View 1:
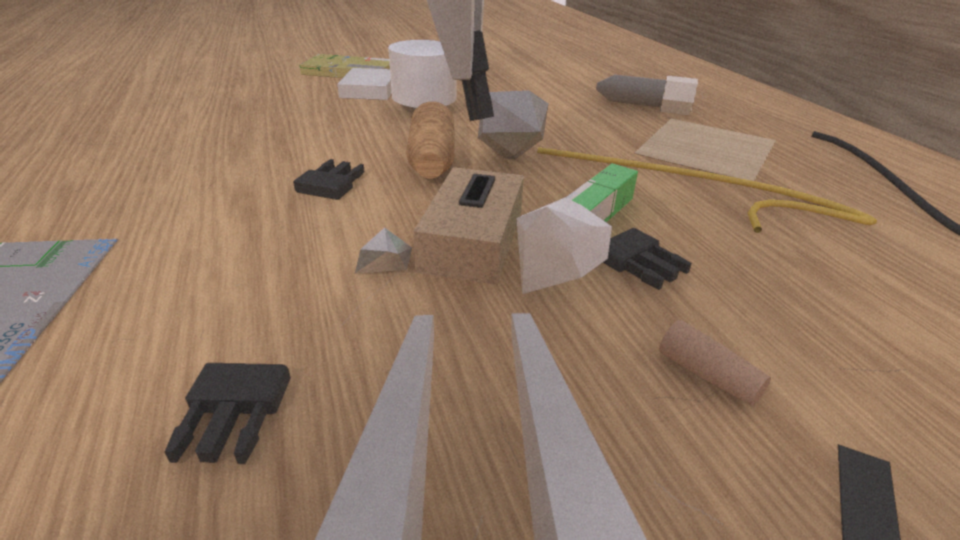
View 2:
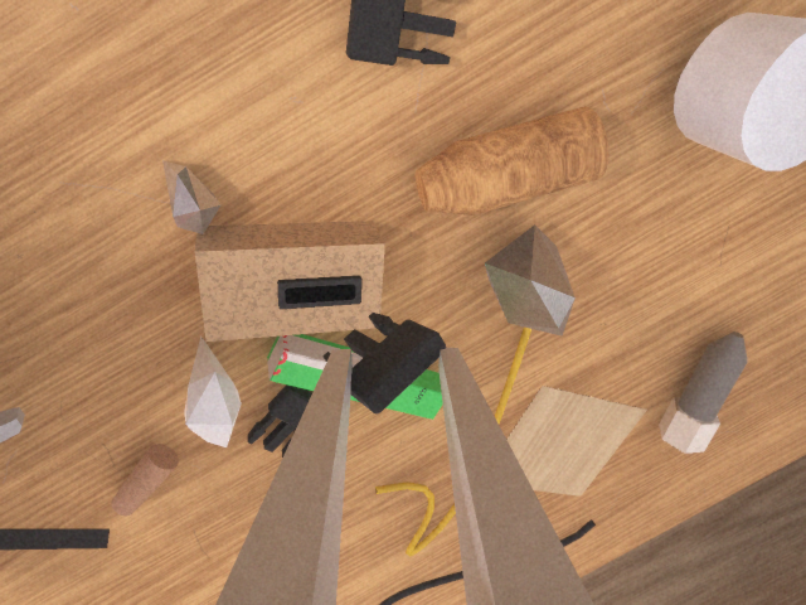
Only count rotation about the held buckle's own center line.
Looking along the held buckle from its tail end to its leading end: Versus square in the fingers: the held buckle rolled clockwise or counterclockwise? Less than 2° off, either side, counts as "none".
counterclockwise
